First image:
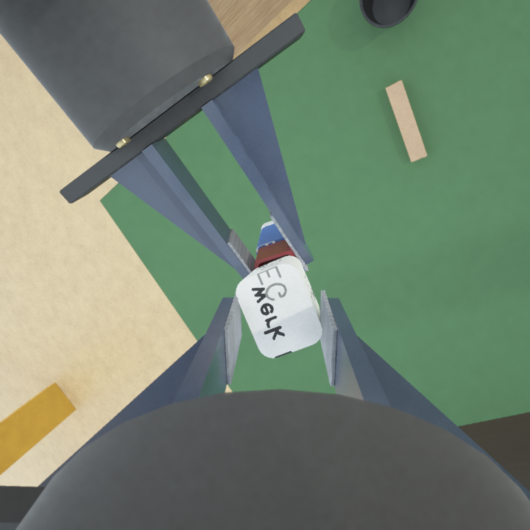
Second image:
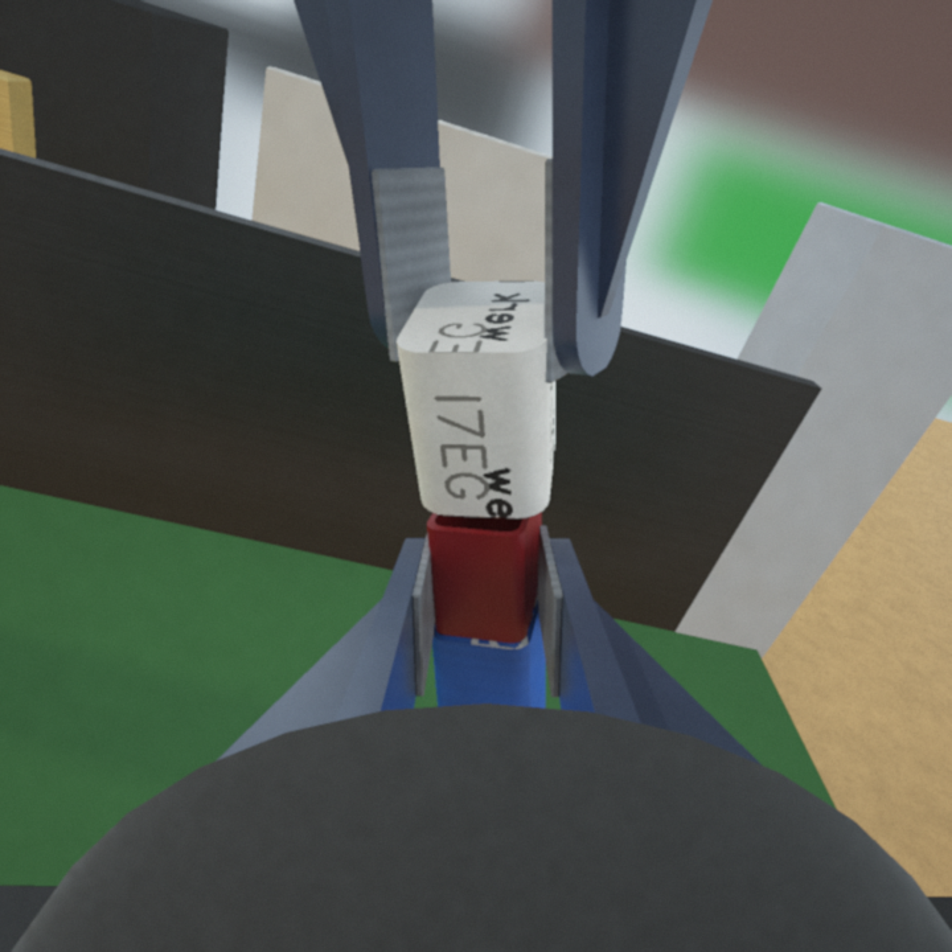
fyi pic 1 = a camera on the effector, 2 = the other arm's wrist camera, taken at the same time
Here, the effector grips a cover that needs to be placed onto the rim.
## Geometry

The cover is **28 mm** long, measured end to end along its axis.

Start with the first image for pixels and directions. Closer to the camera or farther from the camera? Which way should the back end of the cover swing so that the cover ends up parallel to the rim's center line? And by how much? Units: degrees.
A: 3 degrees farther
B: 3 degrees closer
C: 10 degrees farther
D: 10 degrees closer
C
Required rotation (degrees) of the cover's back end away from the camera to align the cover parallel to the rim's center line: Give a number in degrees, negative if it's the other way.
10
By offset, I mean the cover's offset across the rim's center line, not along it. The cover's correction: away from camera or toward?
Toward the camera.
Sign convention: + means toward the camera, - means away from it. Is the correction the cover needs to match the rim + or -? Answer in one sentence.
The correction is +.
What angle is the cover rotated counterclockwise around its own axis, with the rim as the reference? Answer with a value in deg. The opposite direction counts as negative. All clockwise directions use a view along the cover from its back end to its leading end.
4
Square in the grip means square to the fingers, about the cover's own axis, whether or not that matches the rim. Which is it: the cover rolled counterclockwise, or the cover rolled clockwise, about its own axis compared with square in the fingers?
counterclockwise
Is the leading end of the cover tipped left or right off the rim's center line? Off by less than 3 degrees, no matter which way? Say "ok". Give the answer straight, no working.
right
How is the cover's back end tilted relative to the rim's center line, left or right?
left
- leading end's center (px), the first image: (284, 294)
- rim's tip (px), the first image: (281, 281)
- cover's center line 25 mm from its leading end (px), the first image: (279, 309)
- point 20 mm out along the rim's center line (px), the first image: (281, 300)
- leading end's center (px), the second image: (491, 468)
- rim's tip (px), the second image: (487, 501)
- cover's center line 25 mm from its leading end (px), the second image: (482, 334)
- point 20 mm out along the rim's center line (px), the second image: (483, 389)
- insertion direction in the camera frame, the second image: [0.04, 0.91, 0.42]
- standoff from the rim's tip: 4.4 mm
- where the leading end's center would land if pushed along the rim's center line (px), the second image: (492, 491)
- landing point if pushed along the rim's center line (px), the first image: (284, 290)
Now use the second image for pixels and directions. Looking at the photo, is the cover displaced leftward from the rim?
No
